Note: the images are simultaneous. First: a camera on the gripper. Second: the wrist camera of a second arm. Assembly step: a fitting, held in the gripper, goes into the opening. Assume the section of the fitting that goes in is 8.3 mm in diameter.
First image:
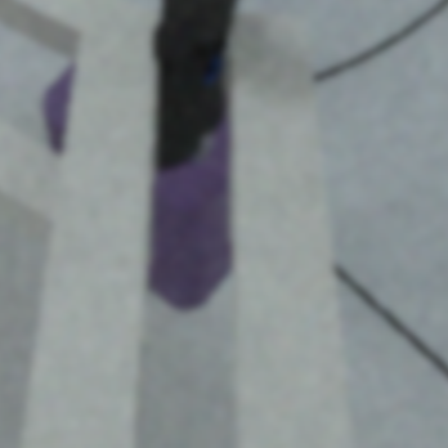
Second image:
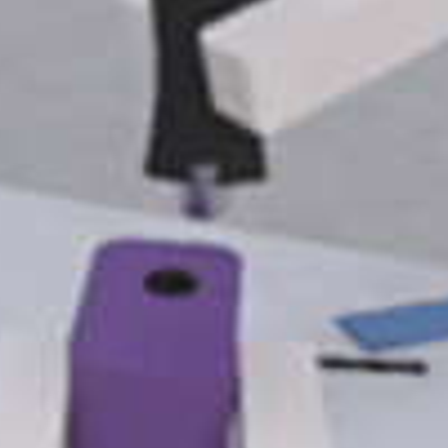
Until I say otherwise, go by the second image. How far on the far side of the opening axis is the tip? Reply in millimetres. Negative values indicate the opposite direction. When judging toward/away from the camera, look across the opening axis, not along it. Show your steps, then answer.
The second image: tip at (204, 211), opening at (171, 282)
The first image: tip at (186, 148), opening at (169, 136)
Let g be the gap along the axis, d the offset away from the second image's camera, and s the offset to the right in the second image
s ≈ 4.4 mm
In the second image it looks 11.2 mm out along the axis: 0.86 g + 0.51 d - 0.01 s = 11.2
In the first image it looks -2.0 mm out along the axis: 0.51 g - 0.51 d - 0.69 s = -2.0
Solving: g = 9.0 mm, d = 6.9 mm
Answer: 6.9
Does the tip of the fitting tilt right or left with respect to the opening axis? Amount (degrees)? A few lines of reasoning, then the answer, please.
Tip at (204, 211)
30 mm back along its center line: (210, 20)
If it were straight, that would be at (214, 22)
The difference has a component of 4.7 px left
At about 7.12 px/mm, that's 4.7 / 7.12 = 0.7 mm
Its rear end leans asin(0.7 / 30) = 1° that way, so its tip points right
Answer: Right, 1 degree
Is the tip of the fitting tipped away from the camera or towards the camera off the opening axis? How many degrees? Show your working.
Tip at (204, 211)
30 mm back along its center line: (210, 20)
If it were straight, that would be at (214, 22)
The difference has a component of 1.9 px away from the camera
At about 2.23 px/mm, that's 1.9 / 2.23 = 0.9 mm
Its rear end leans asin(0.9 / 30) = 2° that way, so its tip points towards the camera
Answer: Towards, 2 degrees
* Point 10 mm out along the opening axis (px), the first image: (168, 105)
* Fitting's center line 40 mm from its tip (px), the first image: (198, 3)
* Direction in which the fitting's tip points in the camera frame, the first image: [-0.04, 0.66, 0.75]
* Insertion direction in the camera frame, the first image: [0.00, 0.66, 0.75]
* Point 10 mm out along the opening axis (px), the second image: (173, 224)
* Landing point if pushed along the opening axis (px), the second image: (201, 262)
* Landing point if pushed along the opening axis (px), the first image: (186, 175)
